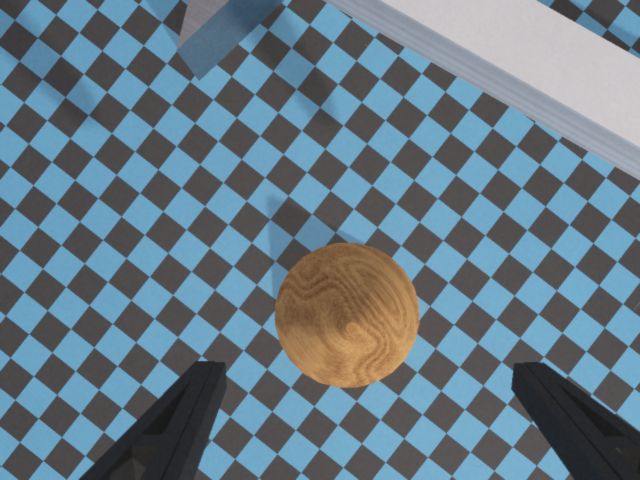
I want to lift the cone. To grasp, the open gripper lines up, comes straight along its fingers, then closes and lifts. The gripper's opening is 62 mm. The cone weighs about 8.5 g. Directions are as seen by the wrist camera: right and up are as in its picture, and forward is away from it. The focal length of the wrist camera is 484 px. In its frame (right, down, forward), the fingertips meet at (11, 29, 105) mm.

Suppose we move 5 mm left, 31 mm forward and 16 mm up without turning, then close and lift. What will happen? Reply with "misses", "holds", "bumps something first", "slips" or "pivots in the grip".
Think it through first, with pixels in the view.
Open fingertips: (231, 287) and (451, 288)
Their height above the table: 16 mm
Way in: clear.
The fingers overlap it by 4 mm from their tips.
They meet a corner or a slope.
That's too steep for friction to hold.
Answer: slips
